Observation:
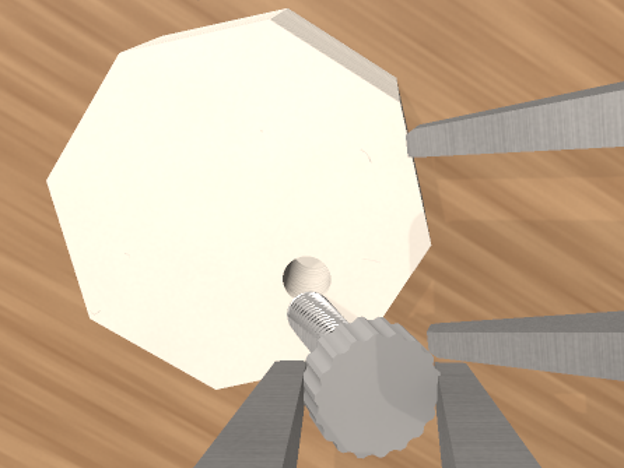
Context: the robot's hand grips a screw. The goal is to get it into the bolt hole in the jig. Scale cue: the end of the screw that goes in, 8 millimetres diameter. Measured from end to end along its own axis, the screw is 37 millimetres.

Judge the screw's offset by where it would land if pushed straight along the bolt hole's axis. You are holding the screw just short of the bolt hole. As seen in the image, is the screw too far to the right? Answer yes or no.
Yes
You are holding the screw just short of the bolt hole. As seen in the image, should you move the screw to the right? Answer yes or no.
No
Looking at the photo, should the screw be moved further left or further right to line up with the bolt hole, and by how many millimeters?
Further left, 1 mm
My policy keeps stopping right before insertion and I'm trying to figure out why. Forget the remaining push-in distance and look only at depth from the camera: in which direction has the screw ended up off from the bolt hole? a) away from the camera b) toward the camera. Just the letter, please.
a
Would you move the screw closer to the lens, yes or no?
Yes
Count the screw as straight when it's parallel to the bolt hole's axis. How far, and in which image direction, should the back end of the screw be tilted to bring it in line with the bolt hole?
19° to the left
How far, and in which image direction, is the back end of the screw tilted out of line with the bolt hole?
19° to the right
